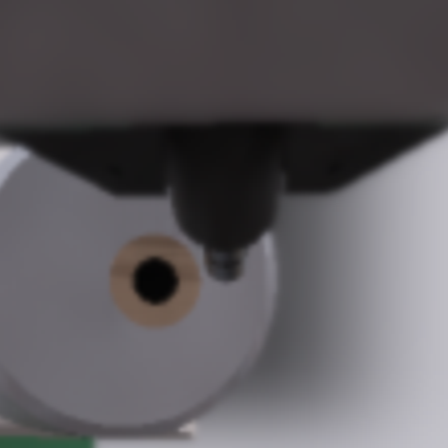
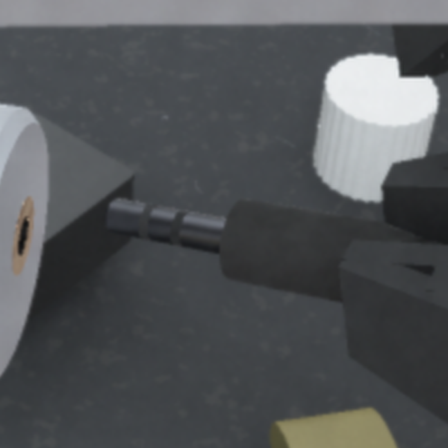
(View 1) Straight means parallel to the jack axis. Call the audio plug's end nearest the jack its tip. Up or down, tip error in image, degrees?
Down 18°
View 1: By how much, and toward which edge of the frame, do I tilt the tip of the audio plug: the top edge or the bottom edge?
18° toward the top edge
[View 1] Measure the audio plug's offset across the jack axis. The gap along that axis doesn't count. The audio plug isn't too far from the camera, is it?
Yes, it is.
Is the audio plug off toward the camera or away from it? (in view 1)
away
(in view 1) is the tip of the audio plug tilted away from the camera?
yes
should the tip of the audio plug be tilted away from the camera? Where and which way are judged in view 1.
no
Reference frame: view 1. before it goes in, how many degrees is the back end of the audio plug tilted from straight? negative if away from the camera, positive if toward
+12°
